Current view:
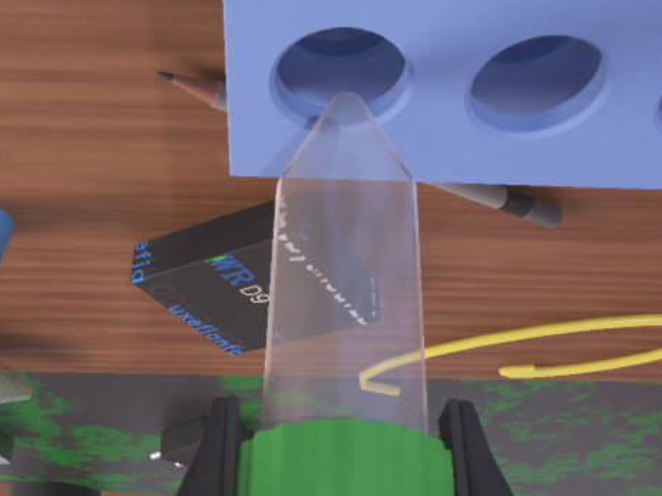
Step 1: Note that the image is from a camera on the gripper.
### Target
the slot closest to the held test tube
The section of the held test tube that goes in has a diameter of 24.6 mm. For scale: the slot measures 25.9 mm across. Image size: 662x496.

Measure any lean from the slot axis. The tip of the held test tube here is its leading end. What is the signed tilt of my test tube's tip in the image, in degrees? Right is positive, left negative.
2°
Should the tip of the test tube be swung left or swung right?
It should be swung left.
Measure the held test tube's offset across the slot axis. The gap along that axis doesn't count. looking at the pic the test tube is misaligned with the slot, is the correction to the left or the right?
to the left
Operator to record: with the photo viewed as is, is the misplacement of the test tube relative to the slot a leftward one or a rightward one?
Rightward
